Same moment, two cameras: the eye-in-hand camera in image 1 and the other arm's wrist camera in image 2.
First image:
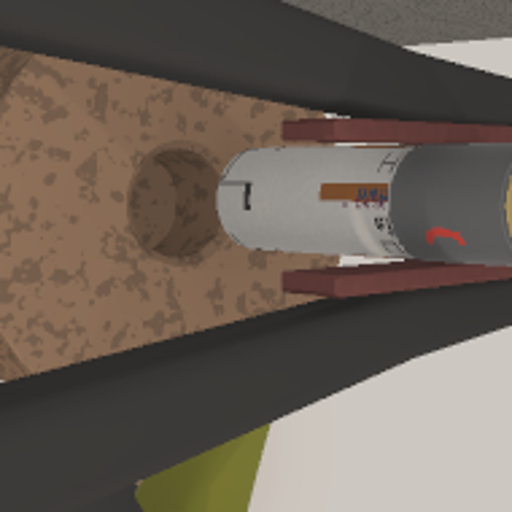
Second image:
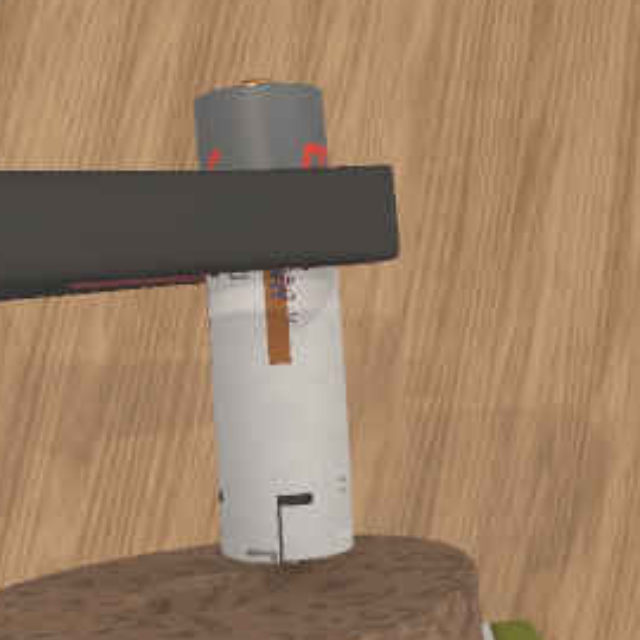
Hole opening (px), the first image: (183, 203)
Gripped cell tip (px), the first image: (256, 198)
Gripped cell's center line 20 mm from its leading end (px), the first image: (356, 200)
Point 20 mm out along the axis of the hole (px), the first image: (272, 203)
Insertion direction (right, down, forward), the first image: [-0.73, 0.02, 0.69]
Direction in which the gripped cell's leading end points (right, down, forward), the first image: [-0.77, 0.00, 0.64]
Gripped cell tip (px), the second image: (288, 550)
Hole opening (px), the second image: (203, 592)
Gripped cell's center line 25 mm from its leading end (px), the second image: (275, 322)
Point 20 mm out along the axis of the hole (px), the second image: (179, 410)
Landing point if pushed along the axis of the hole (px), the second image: (291, 575)
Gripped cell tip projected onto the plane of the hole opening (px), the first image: (244, 198)
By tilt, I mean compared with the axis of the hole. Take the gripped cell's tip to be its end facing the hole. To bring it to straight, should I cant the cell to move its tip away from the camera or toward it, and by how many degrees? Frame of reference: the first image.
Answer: Tip away from the camera, 4°
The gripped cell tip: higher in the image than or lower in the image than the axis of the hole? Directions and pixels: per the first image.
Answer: Higher
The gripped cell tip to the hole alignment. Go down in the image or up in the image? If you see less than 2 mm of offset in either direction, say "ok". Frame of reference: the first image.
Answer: ok
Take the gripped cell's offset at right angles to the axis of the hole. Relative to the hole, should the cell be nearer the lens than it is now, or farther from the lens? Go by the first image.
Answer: Nearer
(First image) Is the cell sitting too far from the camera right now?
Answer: Yes
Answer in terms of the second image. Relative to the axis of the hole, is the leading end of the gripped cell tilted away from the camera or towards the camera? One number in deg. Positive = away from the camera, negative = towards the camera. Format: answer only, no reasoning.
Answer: 0
